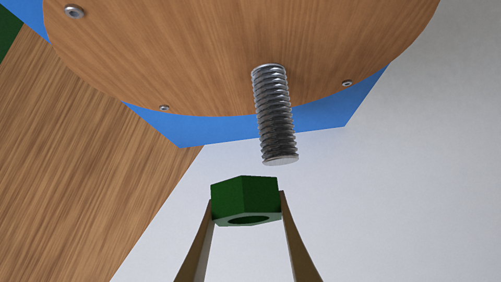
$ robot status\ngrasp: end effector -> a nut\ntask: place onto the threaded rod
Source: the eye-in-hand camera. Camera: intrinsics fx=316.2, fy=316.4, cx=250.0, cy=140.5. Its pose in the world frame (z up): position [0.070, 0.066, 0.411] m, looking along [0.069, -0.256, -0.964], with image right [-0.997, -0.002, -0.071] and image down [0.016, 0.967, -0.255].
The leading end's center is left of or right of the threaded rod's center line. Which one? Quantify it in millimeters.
left, 15.7 mm

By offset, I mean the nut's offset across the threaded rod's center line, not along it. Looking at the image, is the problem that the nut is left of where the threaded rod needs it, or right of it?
It's left of it.

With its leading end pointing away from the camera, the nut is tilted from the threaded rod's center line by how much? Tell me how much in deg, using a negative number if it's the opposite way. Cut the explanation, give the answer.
9

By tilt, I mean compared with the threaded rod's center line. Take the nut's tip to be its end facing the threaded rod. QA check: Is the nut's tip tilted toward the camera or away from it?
The tip is tilted 9° away from the camera.

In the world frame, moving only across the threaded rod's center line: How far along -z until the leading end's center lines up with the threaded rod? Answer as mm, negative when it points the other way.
3.6

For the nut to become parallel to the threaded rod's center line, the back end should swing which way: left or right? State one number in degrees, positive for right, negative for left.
1

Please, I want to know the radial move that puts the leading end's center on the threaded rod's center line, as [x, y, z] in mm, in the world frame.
[-15.5, -1.8, -3.6]

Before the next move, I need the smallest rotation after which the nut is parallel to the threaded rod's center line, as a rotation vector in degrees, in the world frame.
[-9, -1, 0]

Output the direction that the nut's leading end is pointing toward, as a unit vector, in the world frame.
[0.11, -0.98, -0.15]
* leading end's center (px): (245, 185)
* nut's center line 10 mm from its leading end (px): (247, 210)
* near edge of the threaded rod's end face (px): (281, 158)
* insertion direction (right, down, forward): [-0.11, -0.96, 0.26]
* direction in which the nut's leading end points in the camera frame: [-0.09, -0.91, 0.41]
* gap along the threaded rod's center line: 8.4 mm
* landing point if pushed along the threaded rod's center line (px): (243, 165)
